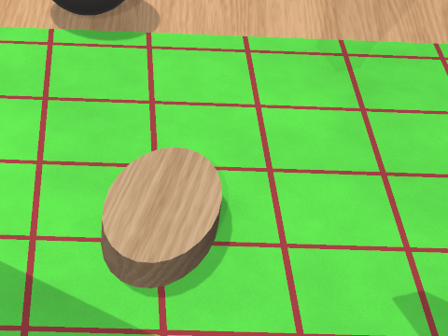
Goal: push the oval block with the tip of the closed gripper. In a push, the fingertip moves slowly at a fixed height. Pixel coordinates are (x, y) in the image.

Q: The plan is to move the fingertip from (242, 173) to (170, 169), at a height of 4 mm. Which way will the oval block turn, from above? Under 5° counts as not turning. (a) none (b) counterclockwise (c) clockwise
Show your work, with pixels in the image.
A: In the image, it goes mostly left.
The center of mass is at (162, 213). Projected to the push's height, it's at (161, 217).
The push's line passes above the center of mass.
Pushing left, above the center of mass, turns it counterclockwise.
Answer: b
